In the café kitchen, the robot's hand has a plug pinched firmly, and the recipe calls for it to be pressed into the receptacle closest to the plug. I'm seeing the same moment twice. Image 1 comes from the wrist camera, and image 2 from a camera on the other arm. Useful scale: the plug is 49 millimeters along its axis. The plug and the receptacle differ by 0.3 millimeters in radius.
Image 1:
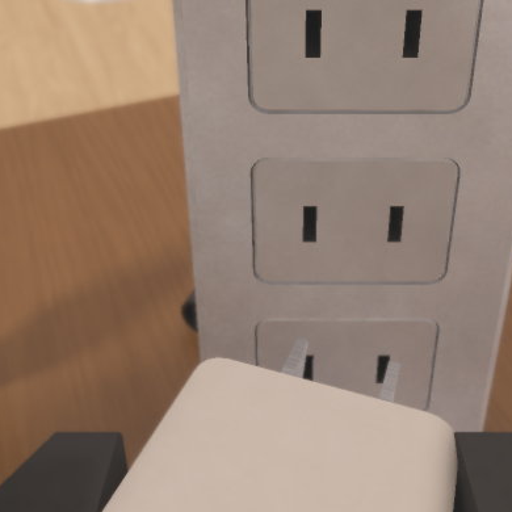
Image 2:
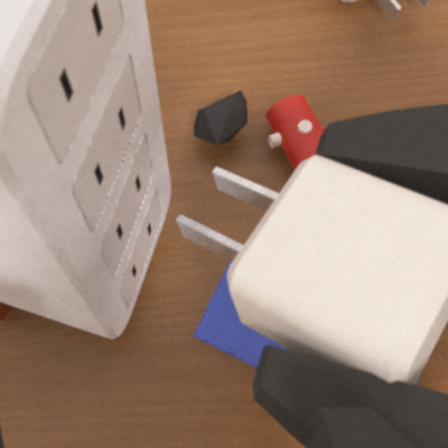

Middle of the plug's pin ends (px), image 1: (345, 368)
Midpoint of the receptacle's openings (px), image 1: (352, 224)
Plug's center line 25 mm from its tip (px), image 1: (300, 494)
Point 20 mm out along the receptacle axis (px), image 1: (363, 323)
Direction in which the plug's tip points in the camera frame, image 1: [0.26, -0.28, 0.92]
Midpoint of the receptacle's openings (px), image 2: (110, 146)
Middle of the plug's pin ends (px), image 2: (198, 200)
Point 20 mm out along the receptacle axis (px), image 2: (210, 173)
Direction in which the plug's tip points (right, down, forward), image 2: [-0.78, -0.35, 0.52]
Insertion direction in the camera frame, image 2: [-0.94, -0.26, 0.21]
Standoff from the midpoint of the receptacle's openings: 18.1 mm
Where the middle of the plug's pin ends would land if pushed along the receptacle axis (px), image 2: (114, 177)
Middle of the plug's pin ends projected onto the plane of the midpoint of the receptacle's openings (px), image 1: (338, 278)

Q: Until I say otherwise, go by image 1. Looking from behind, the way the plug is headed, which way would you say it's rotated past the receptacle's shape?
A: Clockwise.

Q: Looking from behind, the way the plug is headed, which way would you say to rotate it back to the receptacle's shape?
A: Counterclockwise.

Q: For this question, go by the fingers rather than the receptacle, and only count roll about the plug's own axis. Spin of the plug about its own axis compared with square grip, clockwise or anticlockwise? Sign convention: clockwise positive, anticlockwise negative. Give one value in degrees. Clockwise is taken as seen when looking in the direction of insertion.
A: 7

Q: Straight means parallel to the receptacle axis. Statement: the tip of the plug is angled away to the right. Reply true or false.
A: true

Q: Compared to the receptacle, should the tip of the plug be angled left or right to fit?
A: Left.

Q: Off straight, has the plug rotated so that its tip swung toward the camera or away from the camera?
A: Away from the camera

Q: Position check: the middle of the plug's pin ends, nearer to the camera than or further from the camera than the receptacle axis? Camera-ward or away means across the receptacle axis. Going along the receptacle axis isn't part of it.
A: Further

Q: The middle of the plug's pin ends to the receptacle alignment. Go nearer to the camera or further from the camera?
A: Nearer

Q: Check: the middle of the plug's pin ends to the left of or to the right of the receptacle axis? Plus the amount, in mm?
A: Left, 2.8 mm

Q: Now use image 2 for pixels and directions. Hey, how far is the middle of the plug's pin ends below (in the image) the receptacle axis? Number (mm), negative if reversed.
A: 5.7
